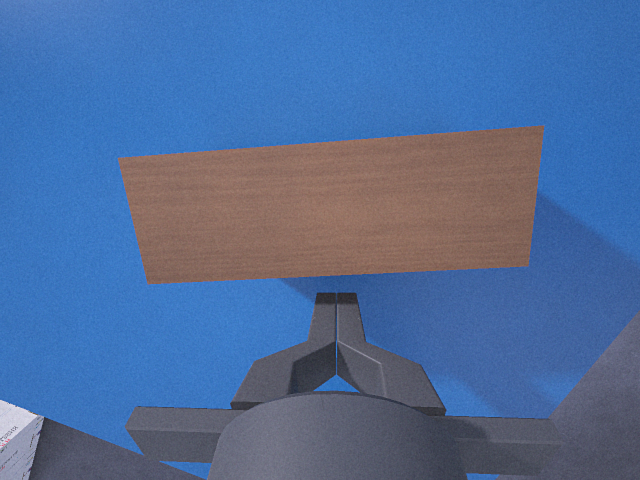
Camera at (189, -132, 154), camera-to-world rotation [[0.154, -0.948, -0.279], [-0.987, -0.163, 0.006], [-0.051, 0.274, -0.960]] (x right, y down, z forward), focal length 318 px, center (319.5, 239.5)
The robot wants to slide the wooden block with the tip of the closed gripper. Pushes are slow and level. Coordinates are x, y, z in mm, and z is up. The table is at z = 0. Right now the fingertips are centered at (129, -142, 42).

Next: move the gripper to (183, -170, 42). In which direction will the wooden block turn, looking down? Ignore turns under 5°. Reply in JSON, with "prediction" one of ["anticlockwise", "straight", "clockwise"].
{"prediction": "anticlockwise"}

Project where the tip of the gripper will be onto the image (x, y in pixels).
(443, 184)

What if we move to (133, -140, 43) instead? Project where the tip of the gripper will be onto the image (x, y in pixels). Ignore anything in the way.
(333, 301)

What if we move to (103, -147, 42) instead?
(337, 367)

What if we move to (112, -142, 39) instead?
(329, 342)

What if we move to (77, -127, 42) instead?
(281, 410)

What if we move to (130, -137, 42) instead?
(322, 304)

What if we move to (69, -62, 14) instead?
(167, 359)

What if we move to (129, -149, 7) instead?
(349, 277)
